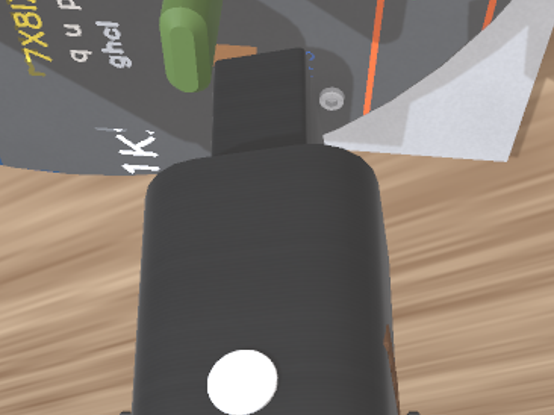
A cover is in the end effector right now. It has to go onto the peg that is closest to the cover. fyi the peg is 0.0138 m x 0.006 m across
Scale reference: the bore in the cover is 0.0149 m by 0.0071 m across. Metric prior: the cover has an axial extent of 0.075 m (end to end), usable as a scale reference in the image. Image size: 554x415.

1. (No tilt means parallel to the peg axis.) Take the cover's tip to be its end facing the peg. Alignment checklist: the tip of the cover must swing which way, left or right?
right

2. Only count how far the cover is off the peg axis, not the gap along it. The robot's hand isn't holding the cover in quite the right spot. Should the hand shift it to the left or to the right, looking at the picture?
It should shift it to the left.

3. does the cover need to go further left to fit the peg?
yes

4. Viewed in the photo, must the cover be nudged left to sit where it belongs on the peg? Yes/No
Yes

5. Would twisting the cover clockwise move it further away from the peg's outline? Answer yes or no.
No

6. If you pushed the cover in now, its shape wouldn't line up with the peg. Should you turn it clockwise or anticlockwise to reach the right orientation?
Turn it clockwise.
